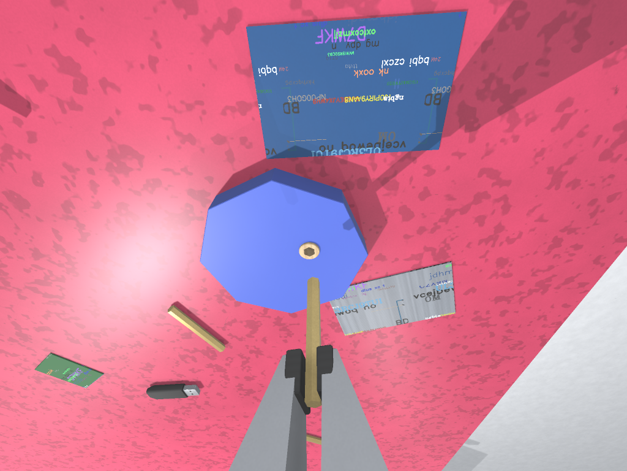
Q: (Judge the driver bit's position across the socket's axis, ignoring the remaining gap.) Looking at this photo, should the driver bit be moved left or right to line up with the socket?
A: It should be moved left.
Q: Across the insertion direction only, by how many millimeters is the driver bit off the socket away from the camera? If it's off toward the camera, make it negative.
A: +2.0 mm
